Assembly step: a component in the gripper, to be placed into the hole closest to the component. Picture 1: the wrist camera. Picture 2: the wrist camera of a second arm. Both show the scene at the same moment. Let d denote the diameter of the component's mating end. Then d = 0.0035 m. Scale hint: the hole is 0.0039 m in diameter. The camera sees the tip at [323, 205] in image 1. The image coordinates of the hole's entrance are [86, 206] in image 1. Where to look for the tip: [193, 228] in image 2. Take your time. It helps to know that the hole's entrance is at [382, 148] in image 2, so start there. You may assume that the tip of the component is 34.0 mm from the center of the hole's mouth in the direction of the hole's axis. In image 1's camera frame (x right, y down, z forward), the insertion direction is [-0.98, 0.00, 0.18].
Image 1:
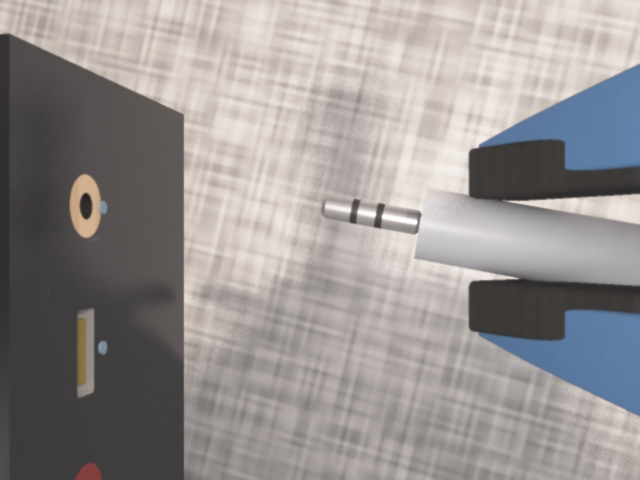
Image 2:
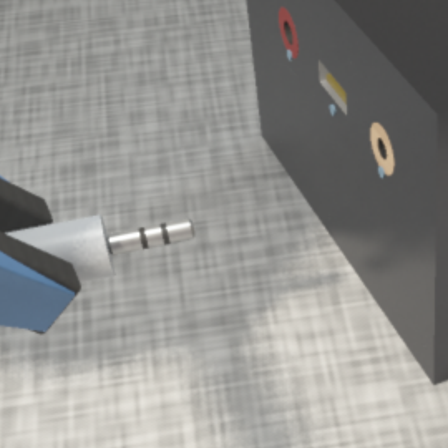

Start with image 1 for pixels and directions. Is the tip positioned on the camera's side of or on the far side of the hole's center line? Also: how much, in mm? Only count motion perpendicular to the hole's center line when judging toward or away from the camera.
5 mm to the far side

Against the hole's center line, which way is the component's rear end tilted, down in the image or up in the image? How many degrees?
11 deg down

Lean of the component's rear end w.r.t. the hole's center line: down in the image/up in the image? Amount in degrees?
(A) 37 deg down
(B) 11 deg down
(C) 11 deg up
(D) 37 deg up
B

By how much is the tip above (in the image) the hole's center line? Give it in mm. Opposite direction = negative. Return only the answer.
0
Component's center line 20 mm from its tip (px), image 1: [463, 230]
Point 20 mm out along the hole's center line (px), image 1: [218, 205]
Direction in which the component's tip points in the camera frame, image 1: [-0.97, -0.18, 0.15]
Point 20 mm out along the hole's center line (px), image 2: [271, 181]
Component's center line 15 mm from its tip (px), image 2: [101, 246]
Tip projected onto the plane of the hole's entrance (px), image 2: [382, 171]
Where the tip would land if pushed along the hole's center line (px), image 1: [101, 207]

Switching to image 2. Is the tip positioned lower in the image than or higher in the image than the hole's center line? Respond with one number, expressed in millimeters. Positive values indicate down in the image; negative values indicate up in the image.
4

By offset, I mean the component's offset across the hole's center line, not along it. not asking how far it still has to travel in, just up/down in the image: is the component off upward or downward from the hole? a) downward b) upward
a
